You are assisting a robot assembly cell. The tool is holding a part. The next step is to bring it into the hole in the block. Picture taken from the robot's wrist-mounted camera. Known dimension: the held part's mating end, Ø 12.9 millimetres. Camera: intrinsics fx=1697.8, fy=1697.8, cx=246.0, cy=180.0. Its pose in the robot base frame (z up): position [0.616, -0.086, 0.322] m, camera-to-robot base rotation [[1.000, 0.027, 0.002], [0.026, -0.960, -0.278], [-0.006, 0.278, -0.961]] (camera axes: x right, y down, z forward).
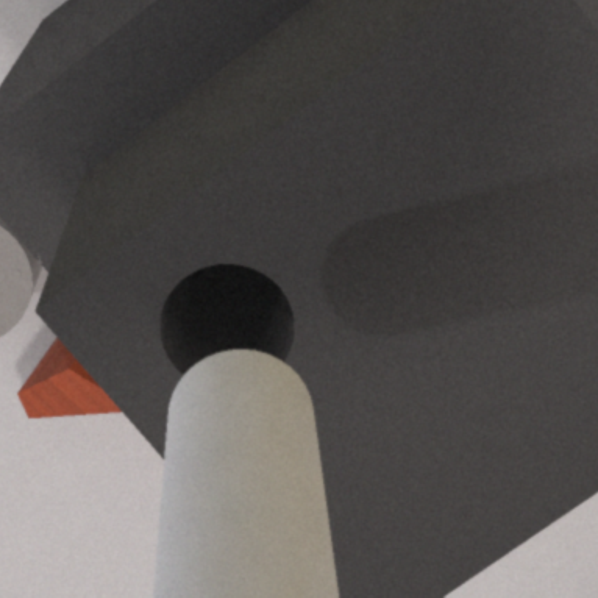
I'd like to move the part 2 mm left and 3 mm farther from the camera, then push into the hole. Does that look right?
Not yet. Tilt the part's back end 2.1° farther from the camera, pivoting on its tip. Then make that move, and push it straight in.
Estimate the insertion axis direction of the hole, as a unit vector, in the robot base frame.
[0.00, 0.00, -1.00]
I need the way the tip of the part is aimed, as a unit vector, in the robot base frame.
[-0.02, -0.04, -1.00]
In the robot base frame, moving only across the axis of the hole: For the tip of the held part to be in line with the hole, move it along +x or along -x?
-x
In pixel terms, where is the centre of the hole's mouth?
(227, 327)
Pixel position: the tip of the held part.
(240, 414)
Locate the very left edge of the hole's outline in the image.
(159, 325)
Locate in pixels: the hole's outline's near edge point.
(229, 263)
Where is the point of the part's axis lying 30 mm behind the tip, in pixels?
(244, 571)
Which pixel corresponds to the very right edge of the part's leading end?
(305, 415)
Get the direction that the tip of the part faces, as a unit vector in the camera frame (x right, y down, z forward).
[-0.01, -0.24, 0.97]
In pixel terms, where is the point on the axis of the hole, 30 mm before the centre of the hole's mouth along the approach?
(221, 449)
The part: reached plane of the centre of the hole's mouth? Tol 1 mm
No
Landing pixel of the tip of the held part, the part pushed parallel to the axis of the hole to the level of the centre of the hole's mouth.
(243, 301)
